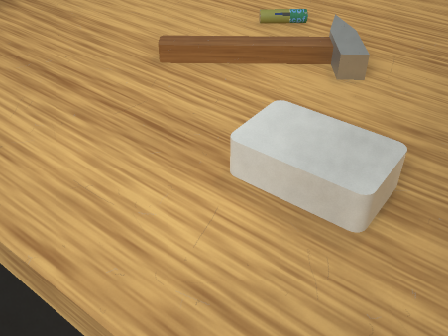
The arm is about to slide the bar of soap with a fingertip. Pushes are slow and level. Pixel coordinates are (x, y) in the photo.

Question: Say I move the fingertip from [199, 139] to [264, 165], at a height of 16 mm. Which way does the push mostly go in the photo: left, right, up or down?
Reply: right

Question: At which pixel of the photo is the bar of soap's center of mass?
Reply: [314, 159]

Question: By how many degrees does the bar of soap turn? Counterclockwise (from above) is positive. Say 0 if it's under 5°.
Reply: 14
